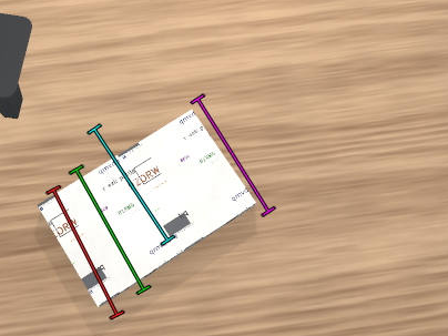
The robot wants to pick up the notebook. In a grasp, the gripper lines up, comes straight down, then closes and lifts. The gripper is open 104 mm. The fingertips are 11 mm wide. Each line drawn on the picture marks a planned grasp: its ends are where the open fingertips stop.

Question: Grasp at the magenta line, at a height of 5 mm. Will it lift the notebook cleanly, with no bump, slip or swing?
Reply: No.
